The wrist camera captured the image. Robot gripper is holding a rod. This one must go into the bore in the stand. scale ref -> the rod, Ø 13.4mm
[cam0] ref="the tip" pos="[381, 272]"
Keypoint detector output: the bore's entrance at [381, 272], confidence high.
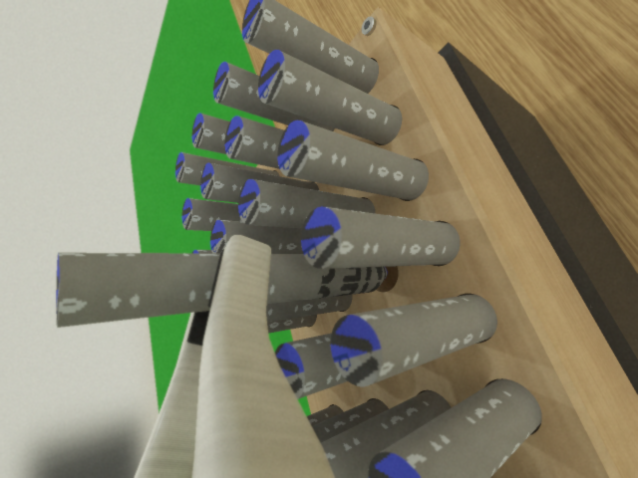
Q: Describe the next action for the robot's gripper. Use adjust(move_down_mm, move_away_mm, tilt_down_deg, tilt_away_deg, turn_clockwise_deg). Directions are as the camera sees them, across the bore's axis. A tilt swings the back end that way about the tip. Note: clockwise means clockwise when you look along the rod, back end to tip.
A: adjust(0.0, -0.1, 0, 1, 0)

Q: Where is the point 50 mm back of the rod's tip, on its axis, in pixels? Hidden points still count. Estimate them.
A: [263, 278]

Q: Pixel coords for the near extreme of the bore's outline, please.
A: [398, 271]

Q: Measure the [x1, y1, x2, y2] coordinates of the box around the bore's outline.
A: [366, 253, 398, 292]

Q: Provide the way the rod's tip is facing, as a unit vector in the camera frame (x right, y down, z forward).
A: [0.76, 0.01, 0.65]

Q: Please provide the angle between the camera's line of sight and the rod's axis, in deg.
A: 38°

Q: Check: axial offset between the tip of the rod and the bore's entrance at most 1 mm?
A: yes

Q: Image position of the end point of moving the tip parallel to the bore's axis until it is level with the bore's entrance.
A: [381, 272]
